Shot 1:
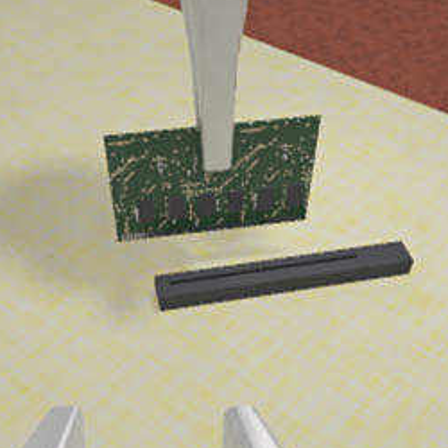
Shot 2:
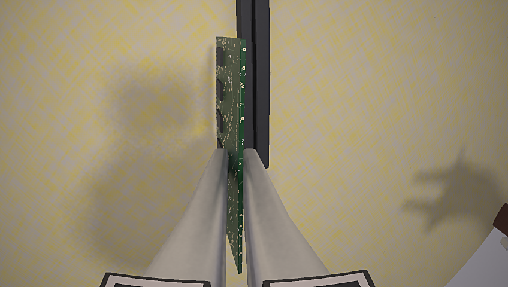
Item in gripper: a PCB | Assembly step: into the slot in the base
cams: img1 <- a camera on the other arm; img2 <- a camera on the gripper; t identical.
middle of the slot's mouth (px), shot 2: (254, 82)
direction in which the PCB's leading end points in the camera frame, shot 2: [-0.26, -0.40, 0.88]
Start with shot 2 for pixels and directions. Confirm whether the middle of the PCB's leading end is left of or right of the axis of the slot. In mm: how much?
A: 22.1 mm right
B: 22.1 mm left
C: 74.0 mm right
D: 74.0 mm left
B
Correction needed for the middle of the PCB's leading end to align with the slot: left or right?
right
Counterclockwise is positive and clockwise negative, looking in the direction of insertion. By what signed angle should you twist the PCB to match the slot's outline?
+3°
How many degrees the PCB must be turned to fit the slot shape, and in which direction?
3° counterclockwise
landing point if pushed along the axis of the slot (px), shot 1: (212, 244)
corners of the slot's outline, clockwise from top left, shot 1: (173, 280), (352, 254), (353, 257), (174, 283)
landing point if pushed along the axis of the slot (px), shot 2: (215, 124)
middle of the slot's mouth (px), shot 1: (265, 268)
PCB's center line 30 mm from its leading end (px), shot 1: (213, 174)
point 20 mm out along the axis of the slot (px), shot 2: (267, 90)
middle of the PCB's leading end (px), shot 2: (218, 130)
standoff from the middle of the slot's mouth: 8.8 mm
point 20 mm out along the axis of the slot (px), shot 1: (269, 235)
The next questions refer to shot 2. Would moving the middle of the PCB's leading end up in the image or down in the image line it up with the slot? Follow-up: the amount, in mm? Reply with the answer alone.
up, 21.3 mm
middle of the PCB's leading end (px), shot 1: (212, 230)
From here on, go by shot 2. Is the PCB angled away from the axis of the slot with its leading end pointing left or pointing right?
right
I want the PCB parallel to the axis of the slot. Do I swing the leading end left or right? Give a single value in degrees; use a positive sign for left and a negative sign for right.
3
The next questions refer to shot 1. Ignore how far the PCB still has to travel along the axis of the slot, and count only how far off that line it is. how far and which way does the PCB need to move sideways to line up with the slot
26.8 mm right
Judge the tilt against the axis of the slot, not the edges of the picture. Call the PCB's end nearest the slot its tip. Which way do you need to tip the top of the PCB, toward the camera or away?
toward
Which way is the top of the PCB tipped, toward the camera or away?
away
